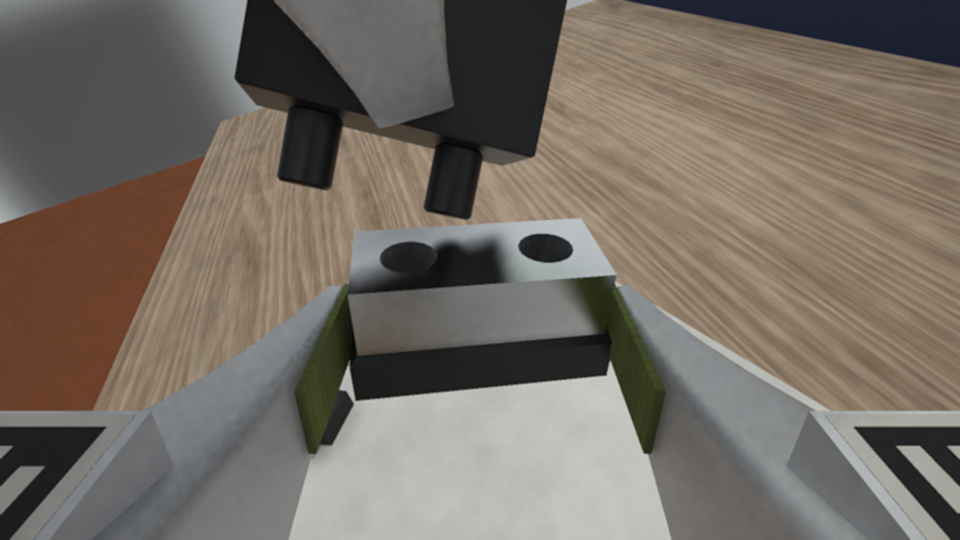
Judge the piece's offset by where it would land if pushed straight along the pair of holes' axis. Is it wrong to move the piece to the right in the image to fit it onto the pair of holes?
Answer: No
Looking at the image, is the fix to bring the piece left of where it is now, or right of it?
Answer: The fix is to bring it right.
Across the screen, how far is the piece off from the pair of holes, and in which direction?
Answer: 17.1 mm to the left
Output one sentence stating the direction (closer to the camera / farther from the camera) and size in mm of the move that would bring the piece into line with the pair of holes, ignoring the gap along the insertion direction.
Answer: Move it 4.8 mm closer to the camera.
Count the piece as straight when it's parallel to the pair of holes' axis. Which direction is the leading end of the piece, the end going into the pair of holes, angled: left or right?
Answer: left
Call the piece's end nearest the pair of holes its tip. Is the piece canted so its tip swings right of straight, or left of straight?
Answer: Left
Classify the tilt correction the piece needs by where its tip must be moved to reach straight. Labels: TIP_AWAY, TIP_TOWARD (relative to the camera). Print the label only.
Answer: TIP_AWAY
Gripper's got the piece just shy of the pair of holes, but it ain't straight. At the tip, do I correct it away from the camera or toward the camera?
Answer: Away
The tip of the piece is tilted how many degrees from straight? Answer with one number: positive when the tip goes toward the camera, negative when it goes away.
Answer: +30°
